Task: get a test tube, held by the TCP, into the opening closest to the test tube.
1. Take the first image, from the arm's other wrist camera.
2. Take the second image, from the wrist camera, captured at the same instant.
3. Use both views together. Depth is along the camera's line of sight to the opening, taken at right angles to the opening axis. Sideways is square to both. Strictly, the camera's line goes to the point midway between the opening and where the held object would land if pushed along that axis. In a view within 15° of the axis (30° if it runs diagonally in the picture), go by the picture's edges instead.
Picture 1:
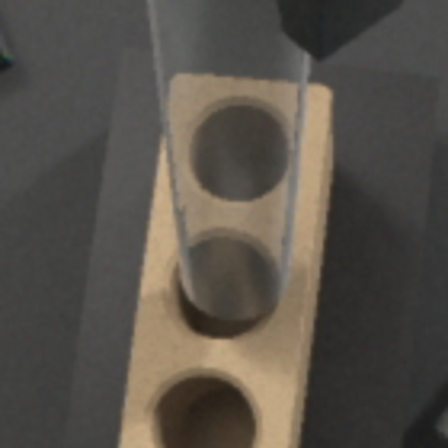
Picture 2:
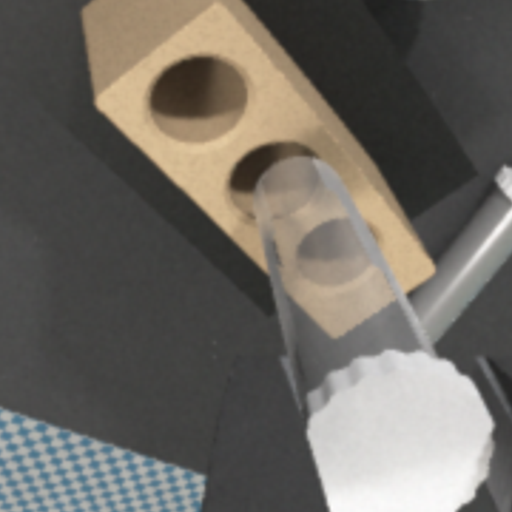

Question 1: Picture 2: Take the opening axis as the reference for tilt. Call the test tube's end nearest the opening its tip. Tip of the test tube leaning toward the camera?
No
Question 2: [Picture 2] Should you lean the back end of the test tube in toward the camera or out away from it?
away
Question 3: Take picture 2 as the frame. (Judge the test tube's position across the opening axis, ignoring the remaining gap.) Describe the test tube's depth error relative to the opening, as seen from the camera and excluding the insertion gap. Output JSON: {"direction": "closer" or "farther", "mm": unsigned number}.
{"direction": "closer", "mm": 2.7}
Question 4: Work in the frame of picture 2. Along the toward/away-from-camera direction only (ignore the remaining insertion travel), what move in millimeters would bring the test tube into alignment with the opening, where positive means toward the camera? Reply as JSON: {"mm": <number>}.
{"mm": -2.7}
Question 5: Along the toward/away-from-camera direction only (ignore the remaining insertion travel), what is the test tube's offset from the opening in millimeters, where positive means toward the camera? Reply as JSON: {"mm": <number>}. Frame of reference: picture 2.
{"mm": 2.7}
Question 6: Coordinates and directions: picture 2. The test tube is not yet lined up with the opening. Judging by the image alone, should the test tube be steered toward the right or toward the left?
Toward the left
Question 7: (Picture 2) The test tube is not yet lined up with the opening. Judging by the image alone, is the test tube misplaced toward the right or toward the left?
Toward the right
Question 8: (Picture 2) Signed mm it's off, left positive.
-4.4 mm
